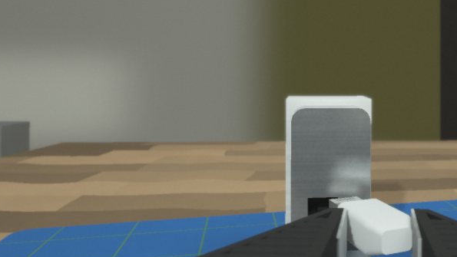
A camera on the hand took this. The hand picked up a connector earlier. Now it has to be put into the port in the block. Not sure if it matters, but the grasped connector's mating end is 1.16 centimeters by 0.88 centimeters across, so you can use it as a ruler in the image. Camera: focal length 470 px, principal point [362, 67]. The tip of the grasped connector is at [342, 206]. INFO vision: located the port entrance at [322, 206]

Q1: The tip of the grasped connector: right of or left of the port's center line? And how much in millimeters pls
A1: right, 8 mm
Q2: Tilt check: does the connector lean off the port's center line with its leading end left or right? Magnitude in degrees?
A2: left, 18°
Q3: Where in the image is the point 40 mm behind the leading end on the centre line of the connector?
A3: [391, 237]
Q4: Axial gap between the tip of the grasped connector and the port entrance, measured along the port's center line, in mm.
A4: 4 mm
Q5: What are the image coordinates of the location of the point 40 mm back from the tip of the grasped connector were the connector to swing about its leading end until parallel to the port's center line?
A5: [352, 242]
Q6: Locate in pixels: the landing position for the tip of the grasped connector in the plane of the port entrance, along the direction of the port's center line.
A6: [341, 203]
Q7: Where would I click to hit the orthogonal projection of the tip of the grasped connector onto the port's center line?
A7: [323, 209]
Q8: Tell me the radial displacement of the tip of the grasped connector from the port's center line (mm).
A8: 8 mm
